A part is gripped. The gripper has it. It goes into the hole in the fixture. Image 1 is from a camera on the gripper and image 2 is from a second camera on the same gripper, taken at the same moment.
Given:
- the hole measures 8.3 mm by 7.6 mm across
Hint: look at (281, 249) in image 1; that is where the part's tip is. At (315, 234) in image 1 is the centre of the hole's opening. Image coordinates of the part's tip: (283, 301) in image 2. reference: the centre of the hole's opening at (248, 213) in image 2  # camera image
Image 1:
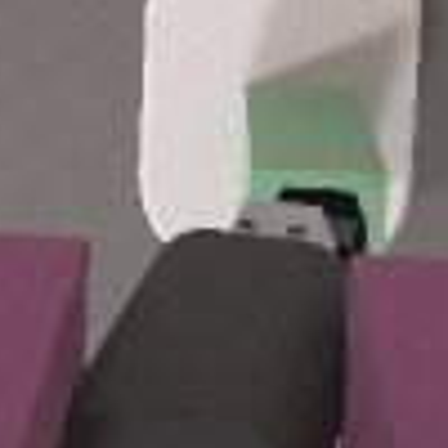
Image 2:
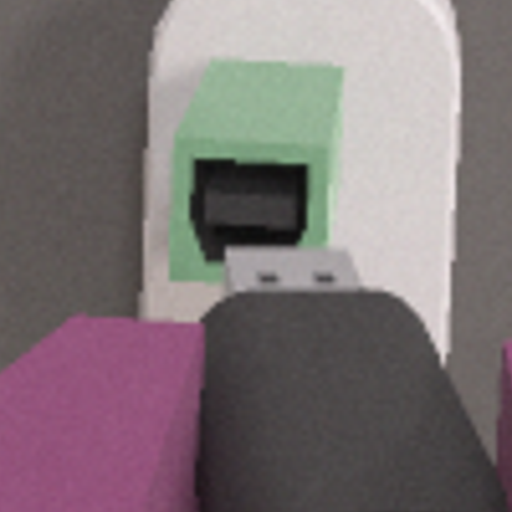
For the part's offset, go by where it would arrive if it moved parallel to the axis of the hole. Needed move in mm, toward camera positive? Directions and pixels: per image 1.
-3.0 mm

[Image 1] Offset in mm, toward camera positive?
3.0 mm

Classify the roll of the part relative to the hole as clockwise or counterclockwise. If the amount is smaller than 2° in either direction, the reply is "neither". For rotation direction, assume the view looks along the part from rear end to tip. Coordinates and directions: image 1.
neither

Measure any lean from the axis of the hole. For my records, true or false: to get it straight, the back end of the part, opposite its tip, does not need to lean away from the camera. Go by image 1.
False

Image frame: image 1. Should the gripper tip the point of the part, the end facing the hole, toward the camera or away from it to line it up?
Toward the camera
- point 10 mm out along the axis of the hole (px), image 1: (324, 284)
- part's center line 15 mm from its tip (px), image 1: (246, 332)
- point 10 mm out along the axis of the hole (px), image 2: (234, 262)
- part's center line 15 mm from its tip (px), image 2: (313, 400)
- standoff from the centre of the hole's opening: 9.8 mm
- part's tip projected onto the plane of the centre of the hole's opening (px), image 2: (293, 250)
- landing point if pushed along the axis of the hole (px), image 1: (276, 202)
